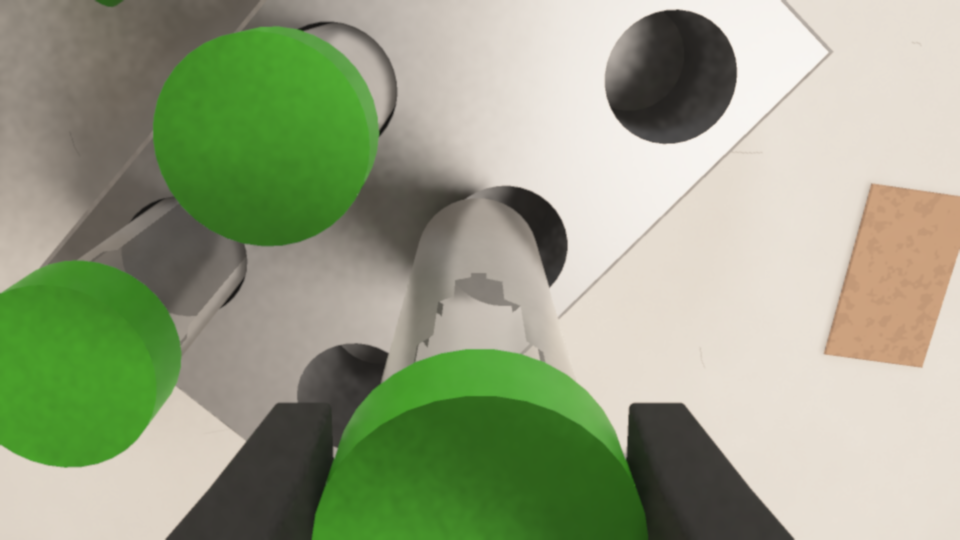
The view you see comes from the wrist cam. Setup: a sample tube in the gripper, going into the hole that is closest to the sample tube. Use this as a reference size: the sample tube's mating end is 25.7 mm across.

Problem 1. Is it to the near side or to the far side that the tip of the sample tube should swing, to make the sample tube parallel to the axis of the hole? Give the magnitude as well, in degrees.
Near side, 3 deg
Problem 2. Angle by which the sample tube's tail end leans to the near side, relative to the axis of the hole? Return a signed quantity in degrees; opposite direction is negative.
3
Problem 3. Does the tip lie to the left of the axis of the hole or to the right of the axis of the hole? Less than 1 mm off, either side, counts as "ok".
Left
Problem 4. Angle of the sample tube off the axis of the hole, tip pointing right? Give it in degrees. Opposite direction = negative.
0
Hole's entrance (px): [505, 247]
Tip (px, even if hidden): [477, 256]
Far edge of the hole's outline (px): [507, 306]
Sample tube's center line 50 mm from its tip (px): [478, 327]
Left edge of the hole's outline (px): [442, 250]
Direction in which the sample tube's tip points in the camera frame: [0.00, -0.25, 0.97]
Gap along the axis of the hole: 5.9 mm
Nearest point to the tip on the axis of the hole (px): [505, 254]
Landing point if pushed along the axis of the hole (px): [477, 248]
